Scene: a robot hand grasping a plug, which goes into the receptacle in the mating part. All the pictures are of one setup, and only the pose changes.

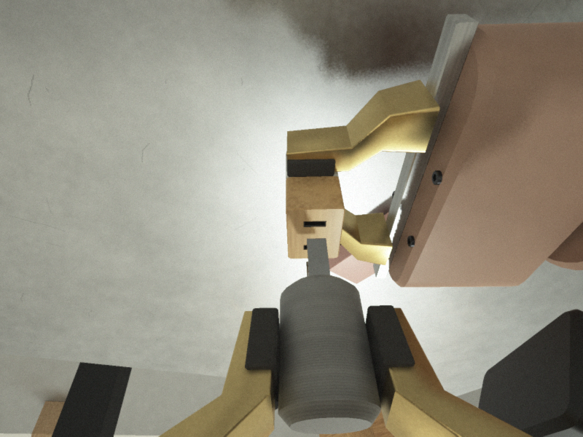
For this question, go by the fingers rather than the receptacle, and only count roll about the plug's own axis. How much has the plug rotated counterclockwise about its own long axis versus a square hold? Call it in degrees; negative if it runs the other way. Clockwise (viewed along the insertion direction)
0
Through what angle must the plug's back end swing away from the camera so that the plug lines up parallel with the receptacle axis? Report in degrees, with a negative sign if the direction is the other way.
0
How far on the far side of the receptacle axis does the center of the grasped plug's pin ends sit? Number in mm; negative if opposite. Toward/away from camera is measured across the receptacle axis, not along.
0.0
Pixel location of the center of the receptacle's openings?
(314,236)
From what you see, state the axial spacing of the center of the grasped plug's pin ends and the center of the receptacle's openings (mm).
6.7 mm

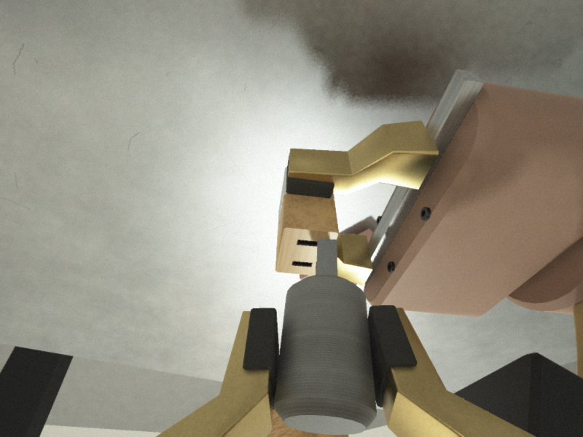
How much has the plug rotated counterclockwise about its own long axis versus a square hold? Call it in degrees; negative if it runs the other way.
0
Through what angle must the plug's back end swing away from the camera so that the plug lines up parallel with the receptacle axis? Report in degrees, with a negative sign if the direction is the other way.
1
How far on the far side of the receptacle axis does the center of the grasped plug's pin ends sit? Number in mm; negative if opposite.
-6.0
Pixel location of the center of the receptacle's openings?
(304,254)
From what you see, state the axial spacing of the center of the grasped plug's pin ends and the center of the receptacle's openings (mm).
4.0 mm

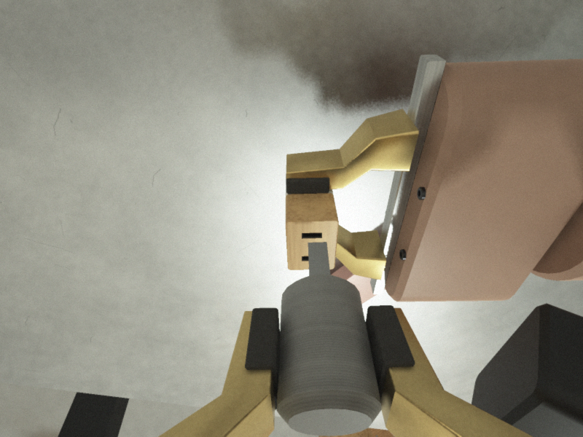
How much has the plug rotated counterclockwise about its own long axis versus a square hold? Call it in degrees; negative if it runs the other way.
2
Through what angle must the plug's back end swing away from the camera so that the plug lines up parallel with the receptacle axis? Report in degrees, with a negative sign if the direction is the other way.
0
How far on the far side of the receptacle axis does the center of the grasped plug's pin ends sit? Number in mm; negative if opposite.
-6.6
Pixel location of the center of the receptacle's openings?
(311,247)
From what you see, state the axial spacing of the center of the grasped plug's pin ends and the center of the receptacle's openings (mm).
10.7 mm

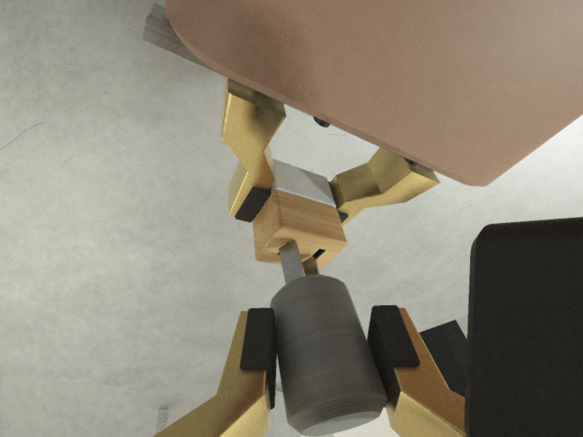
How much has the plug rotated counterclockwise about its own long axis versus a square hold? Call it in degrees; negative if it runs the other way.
32
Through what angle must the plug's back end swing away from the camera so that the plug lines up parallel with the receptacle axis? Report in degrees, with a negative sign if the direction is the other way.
4
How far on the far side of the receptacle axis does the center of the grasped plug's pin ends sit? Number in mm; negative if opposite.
-1.4
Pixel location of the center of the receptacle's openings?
(301,252)
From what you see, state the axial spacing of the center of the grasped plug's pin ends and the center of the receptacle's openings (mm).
0.7 mm
